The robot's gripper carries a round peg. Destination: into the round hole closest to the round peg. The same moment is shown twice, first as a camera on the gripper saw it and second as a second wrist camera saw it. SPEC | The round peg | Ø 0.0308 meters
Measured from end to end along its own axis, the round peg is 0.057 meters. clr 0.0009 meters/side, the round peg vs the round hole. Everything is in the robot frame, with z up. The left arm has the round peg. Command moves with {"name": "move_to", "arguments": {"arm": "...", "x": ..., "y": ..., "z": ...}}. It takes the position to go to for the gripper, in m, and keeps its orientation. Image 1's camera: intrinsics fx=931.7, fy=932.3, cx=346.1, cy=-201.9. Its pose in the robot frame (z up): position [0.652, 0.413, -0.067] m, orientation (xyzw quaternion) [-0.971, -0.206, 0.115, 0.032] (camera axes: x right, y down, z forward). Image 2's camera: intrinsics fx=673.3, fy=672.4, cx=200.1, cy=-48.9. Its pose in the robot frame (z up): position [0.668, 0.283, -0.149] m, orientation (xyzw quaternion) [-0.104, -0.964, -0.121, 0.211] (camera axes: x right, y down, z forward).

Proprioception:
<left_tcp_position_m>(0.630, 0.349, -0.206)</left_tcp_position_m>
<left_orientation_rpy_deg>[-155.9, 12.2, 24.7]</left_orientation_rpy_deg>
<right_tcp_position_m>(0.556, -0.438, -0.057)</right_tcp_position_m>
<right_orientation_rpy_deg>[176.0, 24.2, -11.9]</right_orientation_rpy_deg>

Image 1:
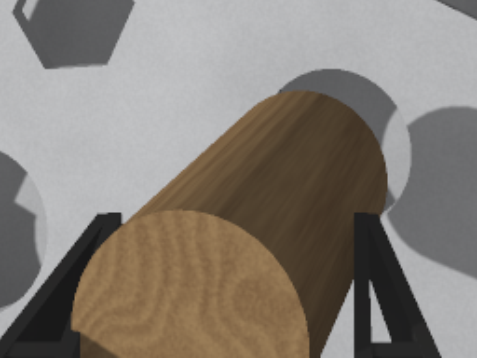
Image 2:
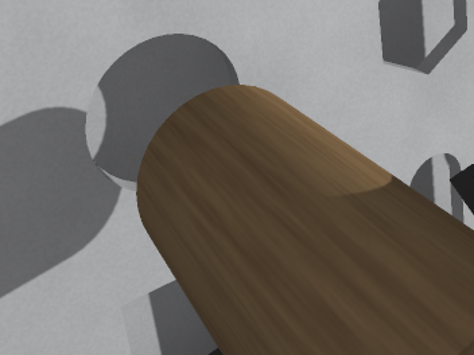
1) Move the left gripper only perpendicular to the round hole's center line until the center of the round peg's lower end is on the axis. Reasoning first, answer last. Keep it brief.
Now at (0.630, 0.349, -0.206)
Move by (0.001, -0.001, 0.000)
x: 0.630 + 0.001 = 0.631
y: 0.349 - 0.001 = 0.348
z: -0.206 + 0.000 = -0.206
=> {"name": "move_to", "arguments": {"arm": "left", "x": 0.631, "y": 0.348, "z": -0.206}}
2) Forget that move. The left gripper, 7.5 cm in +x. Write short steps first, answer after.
Now at (0.630, 0.349, -0.206)
Move by (0.075, 0.000, 0.000)
x: 0.630 + 0.075 = 0.705
y: 0.349 + 0.000 = 0.349
z: -0.206 + 0.000 = -0.206
=> {"name": "move_to", "arguments": {"arm": "left", "x": 0.705, "y": 0.349, "z": -0.206}}
